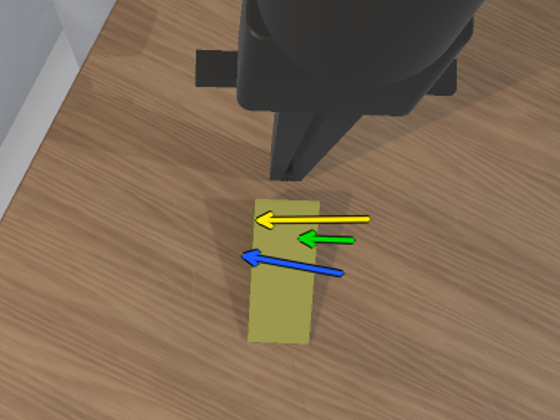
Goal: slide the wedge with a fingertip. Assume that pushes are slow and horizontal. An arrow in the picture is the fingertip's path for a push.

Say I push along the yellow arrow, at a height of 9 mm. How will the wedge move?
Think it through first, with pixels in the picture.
The push goes from (367, 219) to (259, 220).
In the picture, it goes mostly left.
The center of mass is at (282, 256).
The push's line passes above the center of mass.
Pushing left, above the center of mass, turns it counterclockwise.
Answer: It slides, and turns counterclockwise by about 45° (seen from above).
